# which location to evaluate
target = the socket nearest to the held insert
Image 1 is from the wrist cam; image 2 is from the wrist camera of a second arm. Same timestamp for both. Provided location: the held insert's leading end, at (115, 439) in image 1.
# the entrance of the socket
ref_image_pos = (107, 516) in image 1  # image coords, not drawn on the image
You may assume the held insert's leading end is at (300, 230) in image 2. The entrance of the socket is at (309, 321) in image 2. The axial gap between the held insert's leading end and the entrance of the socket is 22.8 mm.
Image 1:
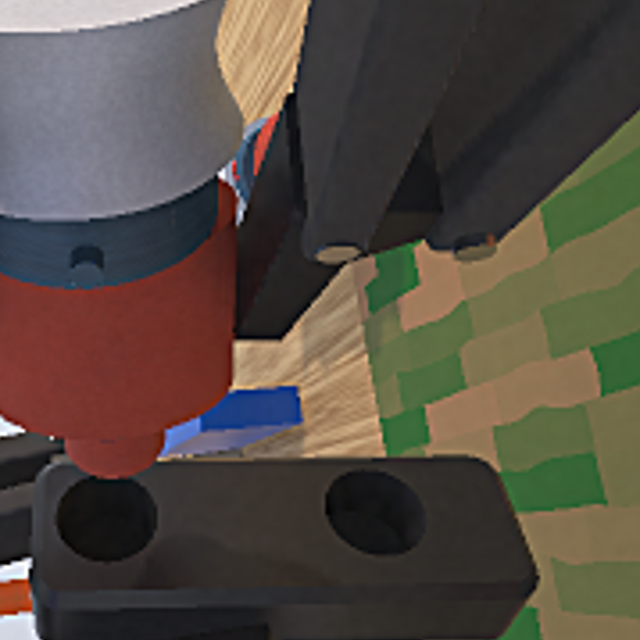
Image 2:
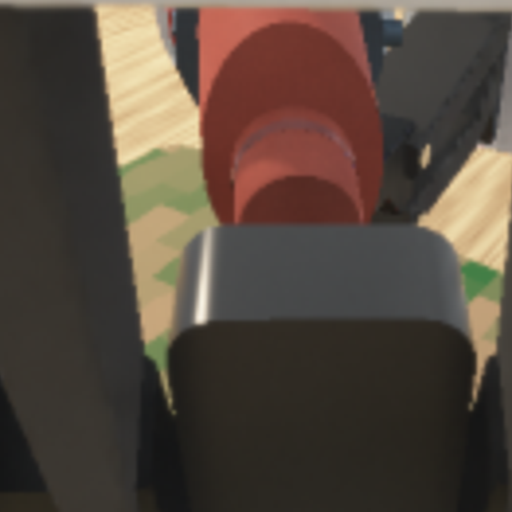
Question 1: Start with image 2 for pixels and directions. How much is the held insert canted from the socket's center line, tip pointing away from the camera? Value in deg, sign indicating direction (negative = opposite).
4.3

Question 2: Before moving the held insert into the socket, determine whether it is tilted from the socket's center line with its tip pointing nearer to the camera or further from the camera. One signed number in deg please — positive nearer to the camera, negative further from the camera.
-4.3

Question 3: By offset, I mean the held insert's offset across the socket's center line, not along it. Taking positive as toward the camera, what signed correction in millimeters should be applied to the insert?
+1.5 mm

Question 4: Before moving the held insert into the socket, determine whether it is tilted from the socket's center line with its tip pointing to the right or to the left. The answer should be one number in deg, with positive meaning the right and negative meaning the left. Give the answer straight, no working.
4.1

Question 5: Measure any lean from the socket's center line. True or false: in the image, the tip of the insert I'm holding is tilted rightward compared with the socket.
True
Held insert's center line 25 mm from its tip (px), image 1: (104, 336)
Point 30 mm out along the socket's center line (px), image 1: (107, 420)
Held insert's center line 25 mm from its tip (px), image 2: (289, 131)
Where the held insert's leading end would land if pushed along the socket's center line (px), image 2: (300, 330)
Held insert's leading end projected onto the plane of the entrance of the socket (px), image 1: (114, 510)

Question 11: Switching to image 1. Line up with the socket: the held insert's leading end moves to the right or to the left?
Left

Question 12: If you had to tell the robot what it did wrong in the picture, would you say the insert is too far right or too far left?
I'd say it's too far right.
